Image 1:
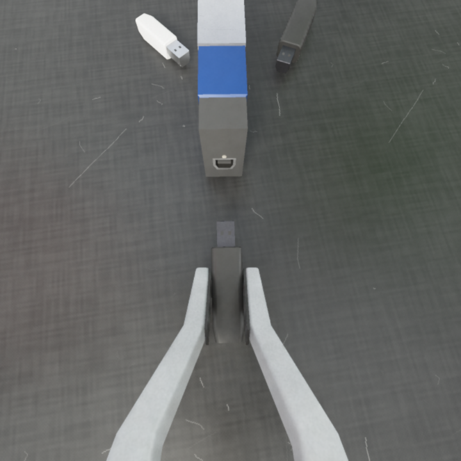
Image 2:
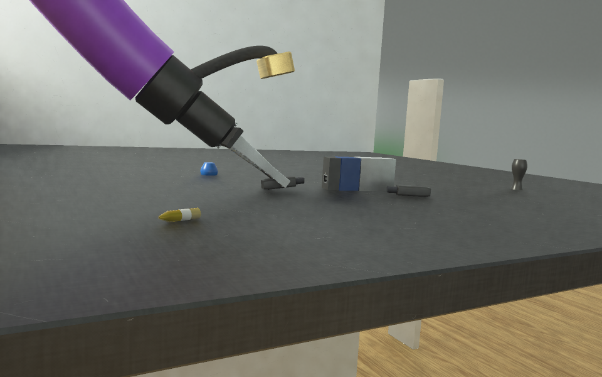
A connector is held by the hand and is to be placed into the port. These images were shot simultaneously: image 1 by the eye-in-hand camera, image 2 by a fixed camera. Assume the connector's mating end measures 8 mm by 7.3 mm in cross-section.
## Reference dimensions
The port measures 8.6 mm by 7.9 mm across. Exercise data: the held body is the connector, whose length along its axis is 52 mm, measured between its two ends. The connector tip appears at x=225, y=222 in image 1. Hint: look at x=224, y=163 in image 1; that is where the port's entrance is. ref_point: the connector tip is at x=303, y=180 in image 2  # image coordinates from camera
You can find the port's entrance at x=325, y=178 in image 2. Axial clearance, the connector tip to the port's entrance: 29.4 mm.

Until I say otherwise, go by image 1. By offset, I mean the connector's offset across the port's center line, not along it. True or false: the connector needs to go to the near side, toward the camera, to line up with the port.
True
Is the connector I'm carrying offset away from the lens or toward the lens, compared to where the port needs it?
It's offset away from the lens.
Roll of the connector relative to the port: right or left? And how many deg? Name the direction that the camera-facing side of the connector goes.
Hard to tell from this view: probably between 24° left and 4° right. A closer look or another angle would help.
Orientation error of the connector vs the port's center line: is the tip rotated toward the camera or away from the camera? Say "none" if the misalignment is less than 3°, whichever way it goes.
Toward
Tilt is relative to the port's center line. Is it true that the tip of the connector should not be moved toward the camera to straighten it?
Yes
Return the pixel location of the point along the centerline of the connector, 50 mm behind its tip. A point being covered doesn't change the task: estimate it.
x=228, y=334
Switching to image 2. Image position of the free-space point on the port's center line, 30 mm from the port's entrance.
x=302, y=178
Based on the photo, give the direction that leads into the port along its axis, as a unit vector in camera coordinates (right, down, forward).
[0.93, 0.00, 0.36]
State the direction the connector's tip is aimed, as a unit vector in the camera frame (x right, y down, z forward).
[0.93, -0.11, 0.35]
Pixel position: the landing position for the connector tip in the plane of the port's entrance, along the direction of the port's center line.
x=325, y=180
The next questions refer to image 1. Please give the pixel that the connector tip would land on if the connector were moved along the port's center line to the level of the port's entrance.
x=224, y=166
